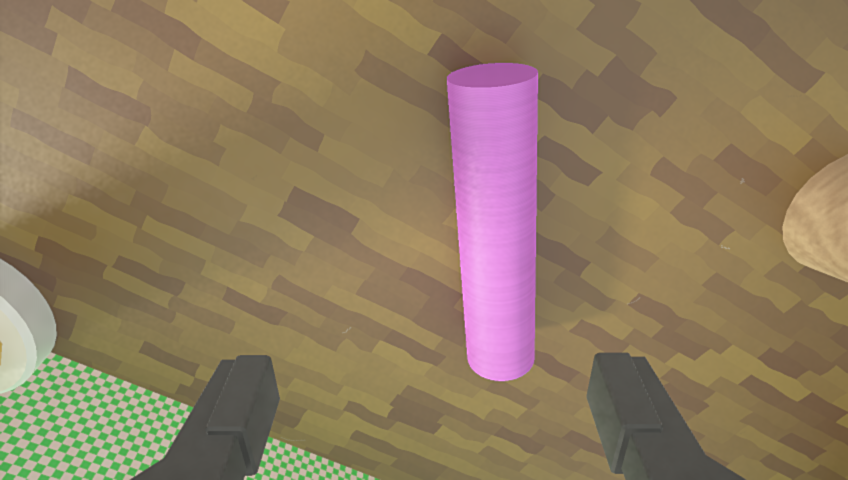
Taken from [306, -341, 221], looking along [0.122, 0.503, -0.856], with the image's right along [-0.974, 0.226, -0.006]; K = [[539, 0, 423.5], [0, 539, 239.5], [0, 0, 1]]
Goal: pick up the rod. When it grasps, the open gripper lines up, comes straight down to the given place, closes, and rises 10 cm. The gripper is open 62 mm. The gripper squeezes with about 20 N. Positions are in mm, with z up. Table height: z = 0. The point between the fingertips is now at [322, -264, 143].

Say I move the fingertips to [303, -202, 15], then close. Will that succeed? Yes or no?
Yes

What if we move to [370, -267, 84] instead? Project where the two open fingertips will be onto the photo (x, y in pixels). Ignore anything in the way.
[171, 252] and [377, 249]

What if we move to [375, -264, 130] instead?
[76, 371] and [343, 369]
